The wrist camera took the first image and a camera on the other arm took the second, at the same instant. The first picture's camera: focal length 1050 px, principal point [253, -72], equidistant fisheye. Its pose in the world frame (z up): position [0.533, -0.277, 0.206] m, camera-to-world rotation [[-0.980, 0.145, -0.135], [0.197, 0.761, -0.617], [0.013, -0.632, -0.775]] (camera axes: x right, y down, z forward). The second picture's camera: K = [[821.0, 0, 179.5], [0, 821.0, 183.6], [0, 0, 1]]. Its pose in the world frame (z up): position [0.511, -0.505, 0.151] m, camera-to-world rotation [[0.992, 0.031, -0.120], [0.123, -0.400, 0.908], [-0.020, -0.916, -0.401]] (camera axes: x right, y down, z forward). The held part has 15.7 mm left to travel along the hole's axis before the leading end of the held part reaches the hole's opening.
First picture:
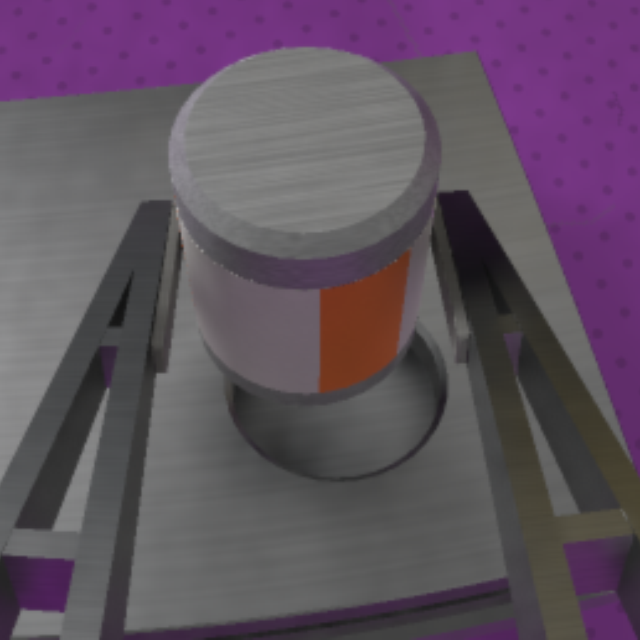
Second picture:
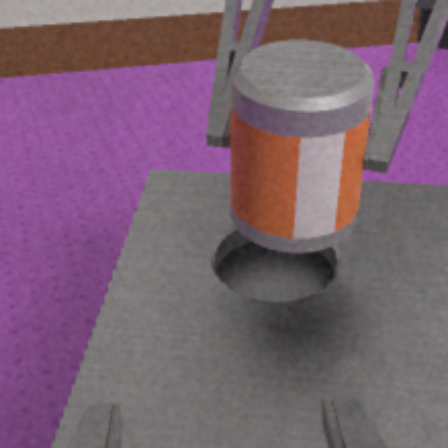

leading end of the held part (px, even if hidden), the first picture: [307, 315]
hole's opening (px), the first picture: [336, 380]
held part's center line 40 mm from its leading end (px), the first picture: [304, 141]
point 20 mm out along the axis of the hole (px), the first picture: [343, 316]
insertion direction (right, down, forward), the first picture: [0.02, 0.78, 0.62]
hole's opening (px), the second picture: [275, 255]
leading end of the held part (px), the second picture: [292, 217]
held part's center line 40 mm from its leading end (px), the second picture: [302, 73]
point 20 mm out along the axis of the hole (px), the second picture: [275, 194]
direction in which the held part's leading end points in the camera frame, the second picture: [0.03, 0.81, 0.58]
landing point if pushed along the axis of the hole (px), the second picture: [291, 265]
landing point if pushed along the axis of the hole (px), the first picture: [304, 365]
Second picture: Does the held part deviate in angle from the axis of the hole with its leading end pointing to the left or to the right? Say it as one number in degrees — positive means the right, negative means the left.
-2
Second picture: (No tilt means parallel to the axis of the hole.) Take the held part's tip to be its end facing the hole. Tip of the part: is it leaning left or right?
Left.
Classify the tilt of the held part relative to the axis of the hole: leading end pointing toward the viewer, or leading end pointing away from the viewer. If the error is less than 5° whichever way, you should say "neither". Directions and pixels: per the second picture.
neither
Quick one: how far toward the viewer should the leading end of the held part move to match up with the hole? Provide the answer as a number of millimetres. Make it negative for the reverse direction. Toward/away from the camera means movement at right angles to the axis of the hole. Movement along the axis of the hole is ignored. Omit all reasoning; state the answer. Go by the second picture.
-3.7
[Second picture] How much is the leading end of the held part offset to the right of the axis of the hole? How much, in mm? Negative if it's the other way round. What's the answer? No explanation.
+4.1
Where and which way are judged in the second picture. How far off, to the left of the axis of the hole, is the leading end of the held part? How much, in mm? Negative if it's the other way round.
-4.1
